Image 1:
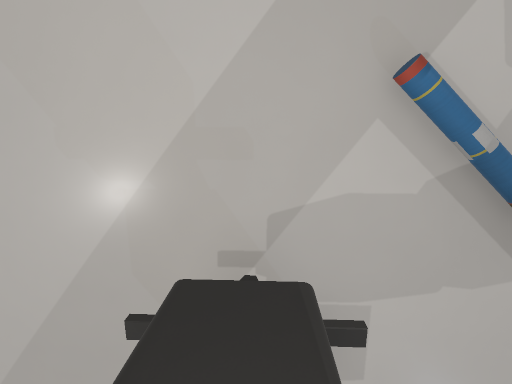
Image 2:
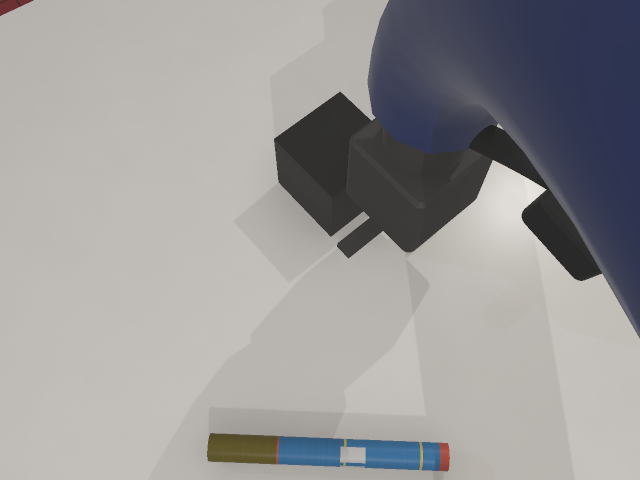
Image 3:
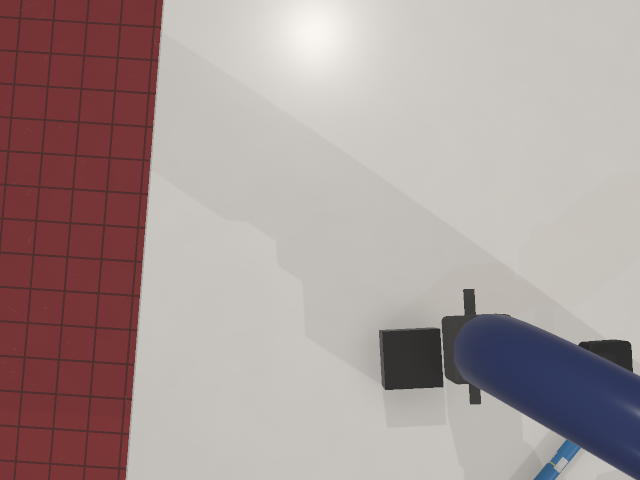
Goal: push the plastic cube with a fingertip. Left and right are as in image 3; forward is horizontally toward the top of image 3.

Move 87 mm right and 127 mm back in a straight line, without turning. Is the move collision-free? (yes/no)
no
